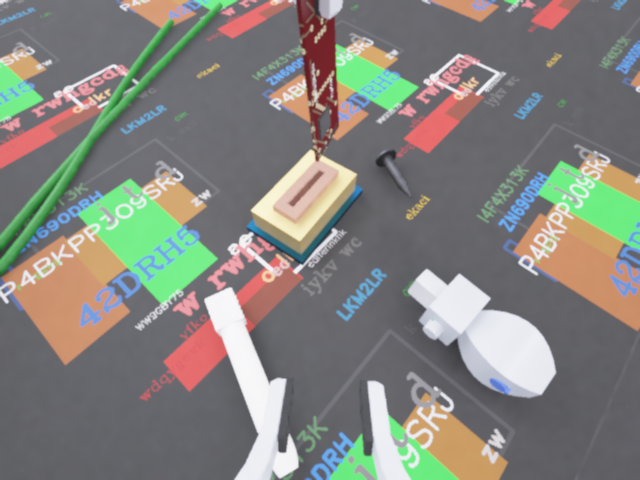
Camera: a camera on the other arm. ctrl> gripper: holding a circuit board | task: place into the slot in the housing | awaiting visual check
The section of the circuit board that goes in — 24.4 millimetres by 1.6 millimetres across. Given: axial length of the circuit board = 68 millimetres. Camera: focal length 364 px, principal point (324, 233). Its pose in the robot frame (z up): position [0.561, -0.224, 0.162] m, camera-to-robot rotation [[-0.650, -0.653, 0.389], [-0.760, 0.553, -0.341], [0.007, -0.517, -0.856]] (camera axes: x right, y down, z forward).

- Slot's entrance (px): (306, 187)
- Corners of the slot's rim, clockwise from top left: (319, 169), (324, 172), (293, 206), (287, 203)
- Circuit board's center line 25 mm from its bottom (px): (323, 94)
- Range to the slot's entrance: 18.0 cm
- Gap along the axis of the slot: 21.9 mm
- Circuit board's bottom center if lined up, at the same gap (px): (304, 155)
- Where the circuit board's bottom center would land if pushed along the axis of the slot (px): (326, 175)

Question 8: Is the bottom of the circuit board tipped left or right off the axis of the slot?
Right

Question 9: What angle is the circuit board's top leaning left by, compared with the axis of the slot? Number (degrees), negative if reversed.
4

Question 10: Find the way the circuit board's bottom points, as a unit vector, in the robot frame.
[-0.09, -0.02, -1.00]

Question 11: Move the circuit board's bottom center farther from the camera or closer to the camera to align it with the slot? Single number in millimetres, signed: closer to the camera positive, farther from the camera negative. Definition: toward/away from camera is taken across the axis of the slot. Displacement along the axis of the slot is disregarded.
7.3

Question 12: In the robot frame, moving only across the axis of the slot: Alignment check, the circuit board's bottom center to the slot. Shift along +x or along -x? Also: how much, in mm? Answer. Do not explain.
0.7 mm +x

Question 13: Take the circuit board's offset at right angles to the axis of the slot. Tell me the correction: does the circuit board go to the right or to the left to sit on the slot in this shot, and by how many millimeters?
To the left, 10.1 millimeters

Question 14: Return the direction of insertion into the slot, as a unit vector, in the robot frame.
[0.00, 0.00, -1.00]

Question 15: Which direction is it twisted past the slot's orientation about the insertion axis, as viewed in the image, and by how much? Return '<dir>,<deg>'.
counterclockwise,12

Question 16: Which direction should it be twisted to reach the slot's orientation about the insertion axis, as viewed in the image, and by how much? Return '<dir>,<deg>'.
clockwise,12

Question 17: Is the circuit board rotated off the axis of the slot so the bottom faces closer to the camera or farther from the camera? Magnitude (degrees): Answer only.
3° closer

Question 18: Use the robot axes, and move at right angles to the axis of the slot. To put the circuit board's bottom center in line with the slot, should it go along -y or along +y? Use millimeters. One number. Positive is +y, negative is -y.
12.5
